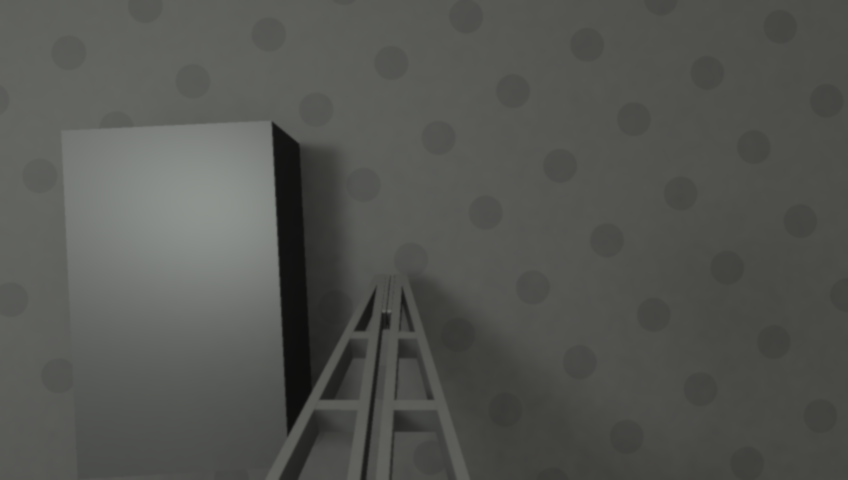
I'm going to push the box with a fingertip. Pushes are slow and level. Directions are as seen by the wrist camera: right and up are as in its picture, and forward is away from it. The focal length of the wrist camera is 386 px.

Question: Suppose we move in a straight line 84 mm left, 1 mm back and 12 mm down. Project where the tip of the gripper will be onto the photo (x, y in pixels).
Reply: (155, 316)

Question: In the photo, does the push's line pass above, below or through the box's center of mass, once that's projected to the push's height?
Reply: Below it

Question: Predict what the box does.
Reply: It slides, and turns clockwise by about 40° (seen from above).
